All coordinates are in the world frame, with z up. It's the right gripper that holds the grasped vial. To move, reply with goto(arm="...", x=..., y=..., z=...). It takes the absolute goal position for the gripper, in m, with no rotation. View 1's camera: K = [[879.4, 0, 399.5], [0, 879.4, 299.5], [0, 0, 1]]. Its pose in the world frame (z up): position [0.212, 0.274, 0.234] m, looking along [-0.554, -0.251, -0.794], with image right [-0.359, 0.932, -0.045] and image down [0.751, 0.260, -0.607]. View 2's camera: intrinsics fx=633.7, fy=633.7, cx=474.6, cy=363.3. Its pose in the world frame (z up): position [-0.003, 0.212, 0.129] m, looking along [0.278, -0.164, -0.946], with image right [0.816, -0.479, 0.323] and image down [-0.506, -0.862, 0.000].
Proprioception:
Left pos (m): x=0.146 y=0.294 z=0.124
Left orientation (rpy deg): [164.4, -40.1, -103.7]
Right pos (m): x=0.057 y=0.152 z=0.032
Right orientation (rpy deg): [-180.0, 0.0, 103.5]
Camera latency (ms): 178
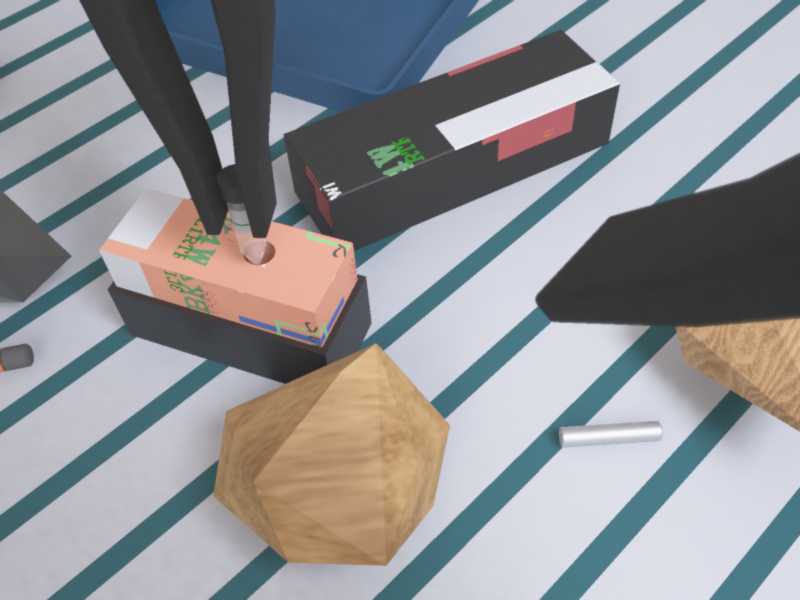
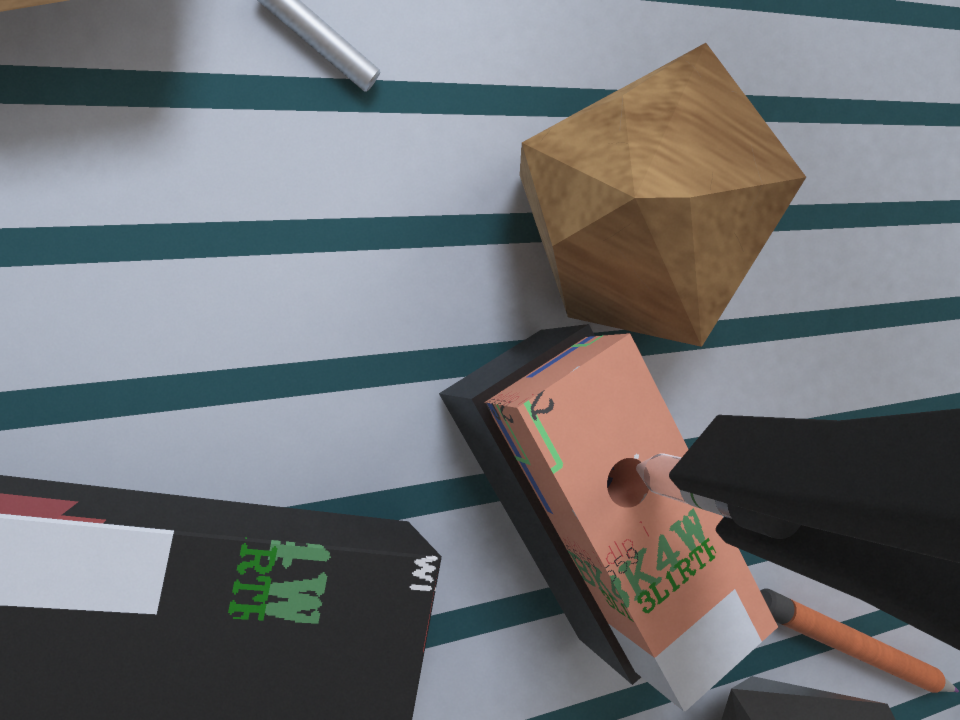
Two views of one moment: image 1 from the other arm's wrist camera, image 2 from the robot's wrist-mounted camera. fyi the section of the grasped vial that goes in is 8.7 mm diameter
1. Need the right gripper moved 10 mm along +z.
goto(arm="right", x=0.057, y=0.152, z=0.042)
